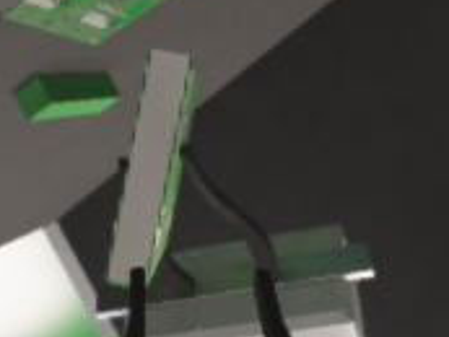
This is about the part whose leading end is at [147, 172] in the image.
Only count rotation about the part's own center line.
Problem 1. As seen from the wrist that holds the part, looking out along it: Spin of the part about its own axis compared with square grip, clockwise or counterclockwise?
Counterclockwise
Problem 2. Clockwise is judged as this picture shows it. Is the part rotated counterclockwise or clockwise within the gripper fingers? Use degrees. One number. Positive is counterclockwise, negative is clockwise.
-24
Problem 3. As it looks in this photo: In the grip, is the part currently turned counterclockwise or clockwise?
Clockwise
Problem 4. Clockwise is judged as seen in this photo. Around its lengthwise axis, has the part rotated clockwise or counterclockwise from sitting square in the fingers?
Clockwise
